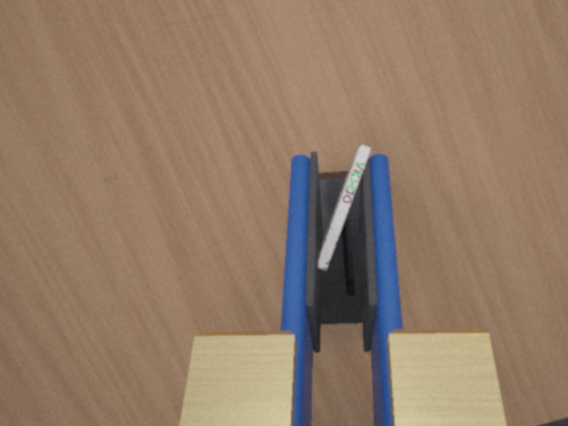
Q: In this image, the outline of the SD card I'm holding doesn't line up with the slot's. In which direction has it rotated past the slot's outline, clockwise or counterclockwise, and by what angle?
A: Clockwise, 24°.

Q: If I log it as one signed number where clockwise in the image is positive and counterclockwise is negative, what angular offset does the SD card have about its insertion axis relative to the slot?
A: 24°

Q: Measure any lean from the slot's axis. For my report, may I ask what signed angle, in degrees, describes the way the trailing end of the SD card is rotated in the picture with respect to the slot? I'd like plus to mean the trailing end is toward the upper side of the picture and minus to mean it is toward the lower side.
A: +7°

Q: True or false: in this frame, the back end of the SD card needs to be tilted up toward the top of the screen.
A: False

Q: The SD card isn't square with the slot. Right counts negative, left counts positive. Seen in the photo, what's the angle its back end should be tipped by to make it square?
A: 6°

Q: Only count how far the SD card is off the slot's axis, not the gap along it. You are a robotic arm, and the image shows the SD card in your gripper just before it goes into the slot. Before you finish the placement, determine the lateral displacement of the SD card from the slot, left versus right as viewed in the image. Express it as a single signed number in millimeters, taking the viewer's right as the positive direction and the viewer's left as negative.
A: -1 mm

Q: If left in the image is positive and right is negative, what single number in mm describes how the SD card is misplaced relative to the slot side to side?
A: +1 mm

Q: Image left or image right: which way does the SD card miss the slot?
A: Image left

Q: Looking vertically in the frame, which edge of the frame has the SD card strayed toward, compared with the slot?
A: The top edge

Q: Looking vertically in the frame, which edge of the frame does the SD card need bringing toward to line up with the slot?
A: The bottom edge

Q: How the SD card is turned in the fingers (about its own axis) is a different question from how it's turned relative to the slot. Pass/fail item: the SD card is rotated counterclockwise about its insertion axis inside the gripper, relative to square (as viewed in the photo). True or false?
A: False
